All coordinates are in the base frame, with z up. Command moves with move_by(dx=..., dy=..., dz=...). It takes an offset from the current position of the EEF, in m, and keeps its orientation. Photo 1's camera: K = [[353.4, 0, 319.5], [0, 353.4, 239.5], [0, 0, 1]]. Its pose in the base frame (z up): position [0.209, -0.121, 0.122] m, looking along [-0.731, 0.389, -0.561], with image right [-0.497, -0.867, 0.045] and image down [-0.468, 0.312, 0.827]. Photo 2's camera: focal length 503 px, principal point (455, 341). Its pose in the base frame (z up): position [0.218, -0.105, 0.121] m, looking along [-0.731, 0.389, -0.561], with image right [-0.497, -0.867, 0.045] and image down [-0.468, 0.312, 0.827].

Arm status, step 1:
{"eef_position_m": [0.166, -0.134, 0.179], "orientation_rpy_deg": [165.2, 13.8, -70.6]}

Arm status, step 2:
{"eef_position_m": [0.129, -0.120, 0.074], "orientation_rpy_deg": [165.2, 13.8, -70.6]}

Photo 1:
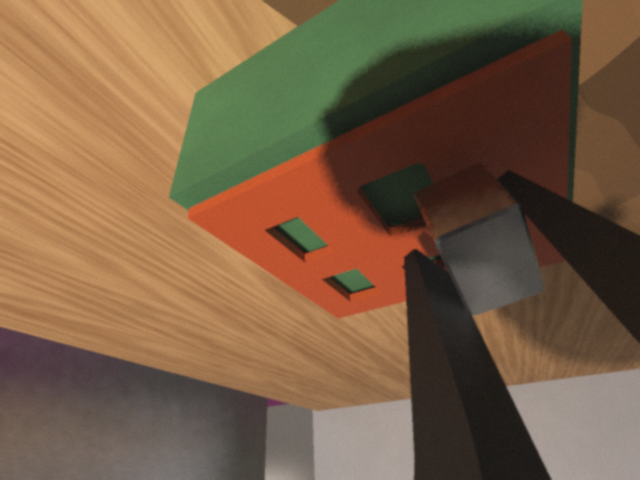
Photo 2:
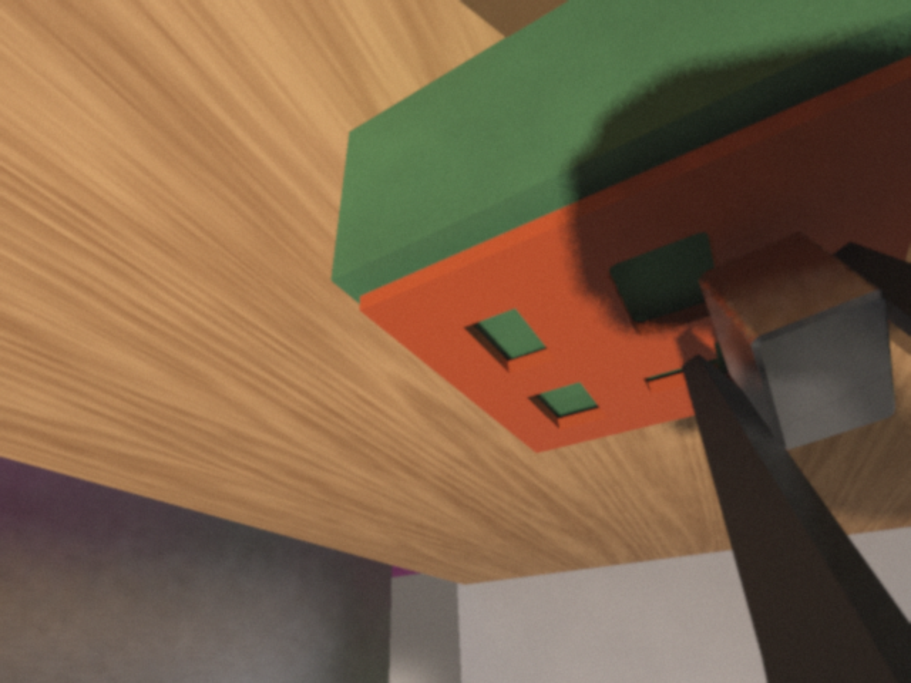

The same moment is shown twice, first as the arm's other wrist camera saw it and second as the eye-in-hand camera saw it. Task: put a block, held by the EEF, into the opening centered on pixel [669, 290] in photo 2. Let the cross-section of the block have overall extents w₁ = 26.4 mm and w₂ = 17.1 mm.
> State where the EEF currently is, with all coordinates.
[0.129, -0.120, 0.074]

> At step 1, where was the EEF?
[0.166, -0.134, 0.179]

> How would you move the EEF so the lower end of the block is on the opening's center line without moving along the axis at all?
move_by(dx=0.000, dy=0.013, dz=0.000)
